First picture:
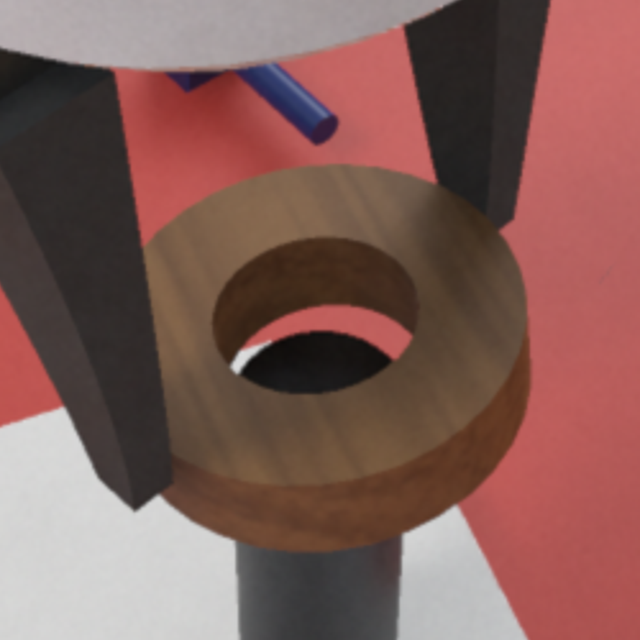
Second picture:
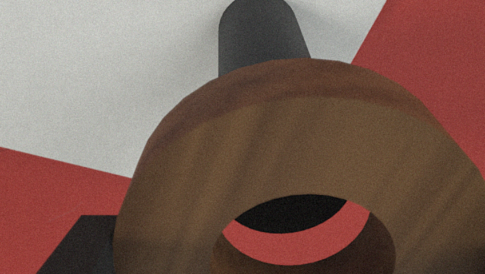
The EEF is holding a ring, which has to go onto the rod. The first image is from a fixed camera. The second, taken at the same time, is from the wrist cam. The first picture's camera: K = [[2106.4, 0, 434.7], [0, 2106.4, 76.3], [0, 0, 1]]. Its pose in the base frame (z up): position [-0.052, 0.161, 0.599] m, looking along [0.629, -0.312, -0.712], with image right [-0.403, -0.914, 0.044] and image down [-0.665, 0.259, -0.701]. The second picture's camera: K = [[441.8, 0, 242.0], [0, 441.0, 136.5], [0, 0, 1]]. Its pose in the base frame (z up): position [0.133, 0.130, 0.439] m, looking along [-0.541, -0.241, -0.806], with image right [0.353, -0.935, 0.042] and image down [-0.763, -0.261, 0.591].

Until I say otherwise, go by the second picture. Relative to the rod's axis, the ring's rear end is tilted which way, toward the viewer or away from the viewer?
Toward

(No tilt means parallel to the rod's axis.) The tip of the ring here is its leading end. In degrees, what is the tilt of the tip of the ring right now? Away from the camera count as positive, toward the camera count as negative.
+7°

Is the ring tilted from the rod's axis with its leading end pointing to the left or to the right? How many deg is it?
1° right

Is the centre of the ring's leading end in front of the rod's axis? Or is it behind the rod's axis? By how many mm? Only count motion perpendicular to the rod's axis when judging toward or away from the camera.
1 mm behind

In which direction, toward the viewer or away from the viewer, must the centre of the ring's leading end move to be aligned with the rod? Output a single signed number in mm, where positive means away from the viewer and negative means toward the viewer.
-1

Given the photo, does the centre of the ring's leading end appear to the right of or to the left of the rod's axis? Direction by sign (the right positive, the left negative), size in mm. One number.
0
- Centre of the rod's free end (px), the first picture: (320, 402)
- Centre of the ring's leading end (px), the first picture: (326, 381)
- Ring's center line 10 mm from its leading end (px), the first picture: (317, 327)
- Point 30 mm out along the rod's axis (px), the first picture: (321, 246)
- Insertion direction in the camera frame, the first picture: [-0.04, 0.70, 0.71]
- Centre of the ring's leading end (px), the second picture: (292, 208)
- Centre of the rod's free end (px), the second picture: (285, 187)
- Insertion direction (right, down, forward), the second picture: [-0.04, -0.59, 0.81]
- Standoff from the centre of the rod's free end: 4 mm
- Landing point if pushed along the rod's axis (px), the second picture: (289, 189)
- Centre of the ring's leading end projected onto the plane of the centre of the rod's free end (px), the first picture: (326, 402)

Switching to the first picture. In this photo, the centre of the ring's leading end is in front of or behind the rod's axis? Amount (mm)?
0 mm
